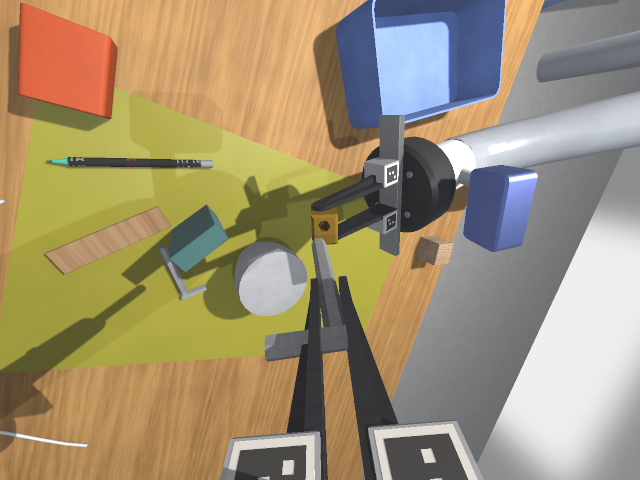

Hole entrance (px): (323, 226)
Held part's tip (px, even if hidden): (318, 243)
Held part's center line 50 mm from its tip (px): (331, 307)
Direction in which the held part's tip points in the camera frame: [-0.11, -0.41, 0.91]
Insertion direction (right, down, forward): [-0.04, -0.41, 0.91]
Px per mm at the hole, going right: 1.6
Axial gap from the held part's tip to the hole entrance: 25.4 mm
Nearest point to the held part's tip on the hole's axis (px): (325, 245)
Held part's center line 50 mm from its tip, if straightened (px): (321, 308)
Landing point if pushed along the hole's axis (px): (317, 224)

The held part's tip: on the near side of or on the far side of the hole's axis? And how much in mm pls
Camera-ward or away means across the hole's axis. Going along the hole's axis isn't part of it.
Near side, 1.5 mm

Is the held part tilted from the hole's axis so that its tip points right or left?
Left

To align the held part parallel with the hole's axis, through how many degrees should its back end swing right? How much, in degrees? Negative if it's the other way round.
-4

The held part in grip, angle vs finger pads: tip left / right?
Left
